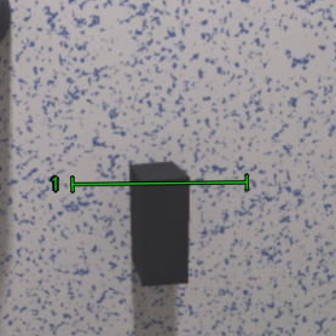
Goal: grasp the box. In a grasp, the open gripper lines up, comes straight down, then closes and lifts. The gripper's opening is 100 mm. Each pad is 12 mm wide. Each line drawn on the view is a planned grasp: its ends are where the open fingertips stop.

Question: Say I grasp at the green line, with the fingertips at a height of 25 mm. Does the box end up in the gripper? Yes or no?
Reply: Yes
